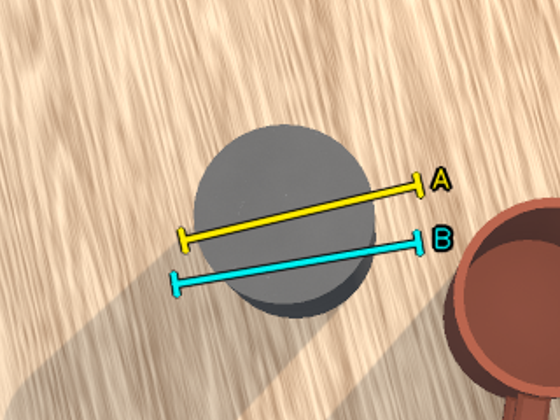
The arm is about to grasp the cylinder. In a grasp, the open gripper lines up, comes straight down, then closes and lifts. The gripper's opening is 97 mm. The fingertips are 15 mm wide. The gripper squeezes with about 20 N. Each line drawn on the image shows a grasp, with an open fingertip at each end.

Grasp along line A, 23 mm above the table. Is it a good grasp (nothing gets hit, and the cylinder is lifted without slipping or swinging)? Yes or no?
Yes
